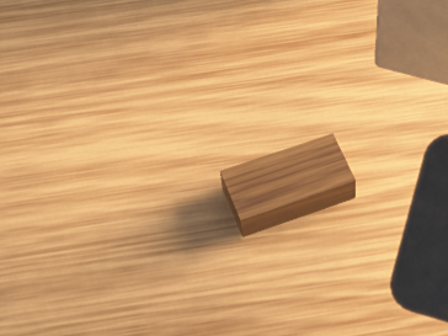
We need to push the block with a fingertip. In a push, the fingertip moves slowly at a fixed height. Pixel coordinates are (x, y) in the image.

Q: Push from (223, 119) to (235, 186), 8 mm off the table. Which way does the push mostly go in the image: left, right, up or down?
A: down

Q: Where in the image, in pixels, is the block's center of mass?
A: (288, 184)

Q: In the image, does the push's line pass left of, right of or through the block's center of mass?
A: Left of it

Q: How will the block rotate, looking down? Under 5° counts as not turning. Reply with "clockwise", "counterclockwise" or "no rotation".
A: counterclockwise
